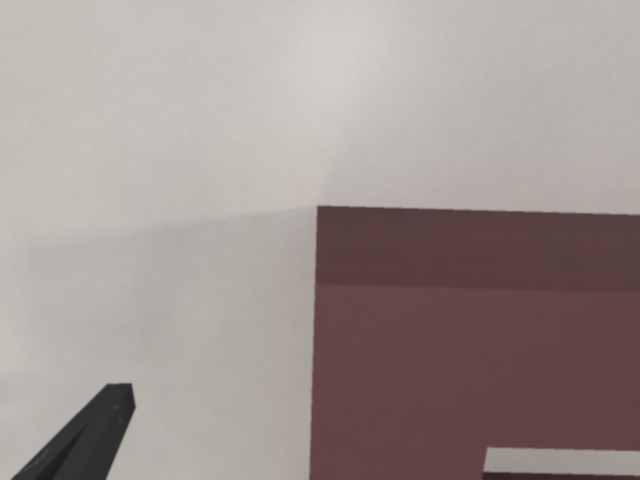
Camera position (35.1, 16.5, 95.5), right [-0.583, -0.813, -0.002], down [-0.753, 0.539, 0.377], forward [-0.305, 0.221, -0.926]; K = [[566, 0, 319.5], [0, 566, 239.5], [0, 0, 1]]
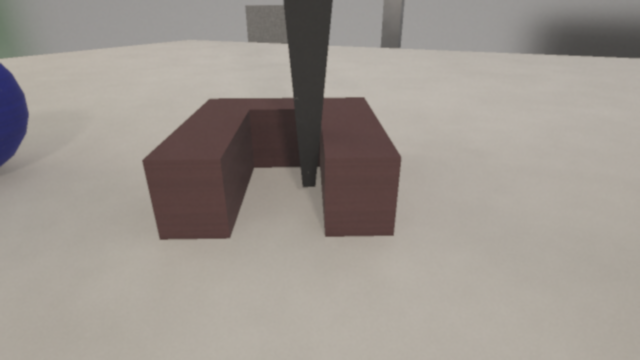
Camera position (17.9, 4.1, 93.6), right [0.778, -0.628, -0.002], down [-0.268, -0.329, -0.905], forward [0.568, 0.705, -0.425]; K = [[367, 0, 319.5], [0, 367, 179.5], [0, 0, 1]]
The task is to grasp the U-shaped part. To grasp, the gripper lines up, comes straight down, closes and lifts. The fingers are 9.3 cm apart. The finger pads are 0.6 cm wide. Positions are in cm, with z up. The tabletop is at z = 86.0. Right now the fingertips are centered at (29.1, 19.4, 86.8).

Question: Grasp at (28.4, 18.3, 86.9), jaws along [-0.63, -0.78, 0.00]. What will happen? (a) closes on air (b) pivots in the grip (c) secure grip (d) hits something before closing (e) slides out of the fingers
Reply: c
